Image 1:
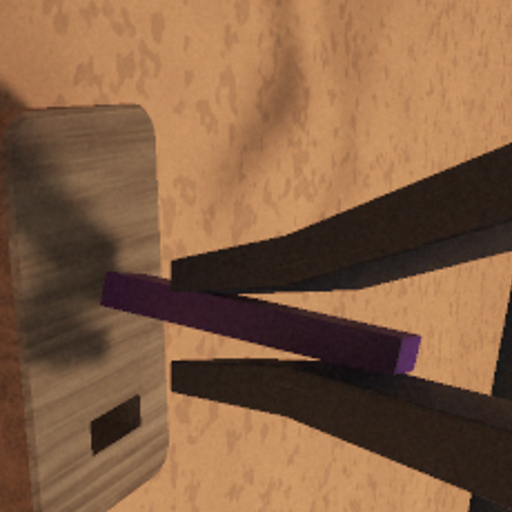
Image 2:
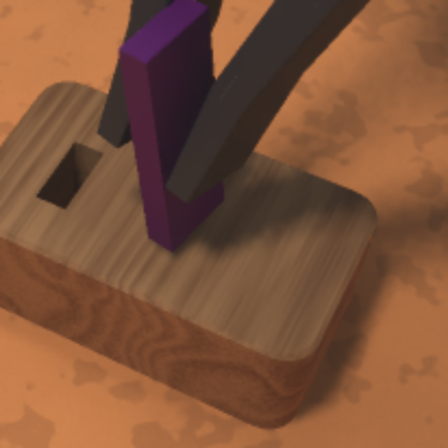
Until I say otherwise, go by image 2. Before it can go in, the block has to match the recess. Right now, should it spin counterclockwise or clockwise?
counterclockwise
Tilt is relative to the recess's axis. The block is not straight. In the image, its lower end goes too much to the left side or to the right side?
right
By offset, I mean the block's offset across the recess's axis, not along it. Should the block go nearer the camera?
No
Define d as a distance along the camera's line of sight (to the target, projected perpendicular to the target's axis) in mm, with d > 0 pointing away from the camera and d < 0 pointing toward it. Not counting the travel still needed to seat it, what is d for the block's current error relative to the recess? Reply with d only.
-10.9
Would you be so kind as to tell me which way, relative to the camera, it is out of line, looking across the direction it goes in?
Toward the camera
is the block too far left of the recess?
no
